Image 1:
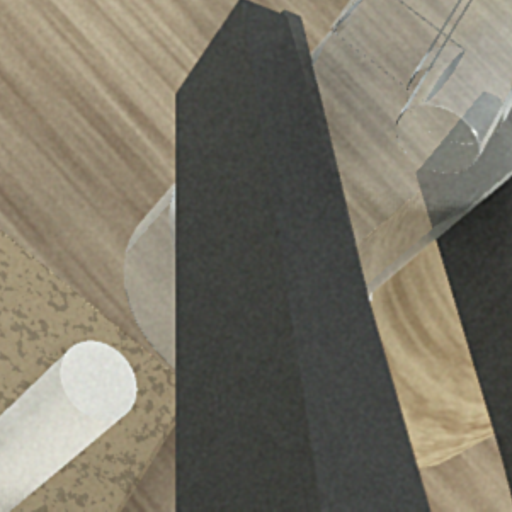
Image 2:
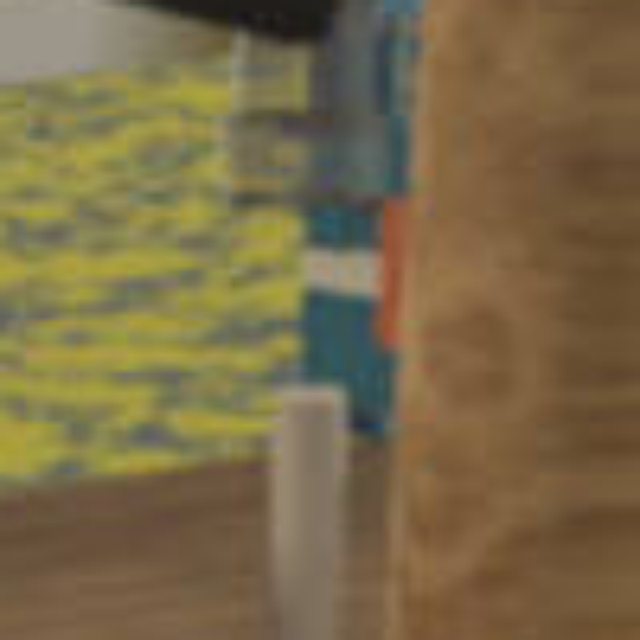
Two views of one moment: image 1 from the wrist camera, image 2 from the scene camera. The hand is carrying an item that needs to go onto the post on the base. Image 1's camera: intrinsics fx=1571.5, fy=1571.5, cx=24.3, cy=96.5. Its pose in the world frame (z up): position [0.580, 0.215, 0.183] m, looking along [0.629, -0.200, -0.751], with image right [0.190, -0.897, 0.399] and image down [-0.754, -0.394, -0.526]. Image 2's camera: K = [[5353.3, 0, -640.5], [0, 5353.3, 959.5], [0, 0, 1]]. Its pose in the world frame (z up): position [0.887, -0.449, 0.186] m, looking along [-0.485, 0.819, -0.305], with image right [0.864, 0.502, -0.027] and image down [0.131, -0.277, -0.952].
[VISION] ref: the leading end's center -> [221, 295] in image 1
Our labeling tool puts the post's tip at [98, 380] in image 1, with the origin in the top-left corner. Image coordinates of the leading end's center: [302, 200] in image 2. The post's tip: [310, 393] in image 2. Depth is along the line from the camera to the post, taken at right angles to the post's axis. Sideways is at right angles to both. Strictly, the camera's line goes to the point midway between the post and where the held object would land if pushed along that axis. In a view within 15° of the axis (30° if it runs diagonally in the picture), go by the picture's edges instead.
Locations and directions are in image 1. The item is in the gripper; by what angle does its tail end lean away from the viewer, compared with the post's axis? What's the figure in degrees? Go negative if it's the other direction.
-2
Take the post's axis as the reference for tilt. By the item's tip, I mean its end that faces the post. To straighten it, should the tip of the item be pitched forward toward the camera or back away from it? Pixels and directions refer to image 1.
The tip should be pitched forward toward the camera.
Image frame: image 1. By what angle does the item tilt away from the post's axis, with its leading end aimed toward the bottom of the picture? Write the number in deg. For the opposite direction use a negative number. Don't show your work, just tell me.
+2
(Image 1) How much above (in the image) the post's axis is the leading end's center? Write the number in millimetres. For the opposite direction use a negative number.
-1.7
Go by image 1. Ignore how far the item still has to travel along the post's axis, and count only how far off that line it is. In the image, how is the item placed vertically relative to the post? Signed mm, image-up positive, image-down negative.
-1.7 mm
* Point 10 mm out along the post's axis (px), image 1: [143, 340]
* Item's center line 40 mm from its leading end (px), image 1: [471, 50]
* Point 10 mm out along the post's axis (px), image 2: [312, 312]
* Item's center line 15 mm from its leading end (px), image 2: [306, 74]
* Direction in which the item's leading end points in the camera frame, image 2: [0.01, 0.97, 0.26]
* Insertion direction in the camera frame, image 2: [0.03, 0.95, 0.31]
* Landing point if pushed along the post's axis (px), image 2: [296, 394]
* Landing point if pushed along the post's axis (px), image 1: [107, 395]
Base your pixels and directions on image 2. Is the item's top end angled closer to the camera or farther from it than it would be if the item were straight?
It's angled farther from the camera.
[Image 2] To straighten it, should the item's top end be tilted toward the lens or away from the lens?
Toward the lens, 3 degrees.
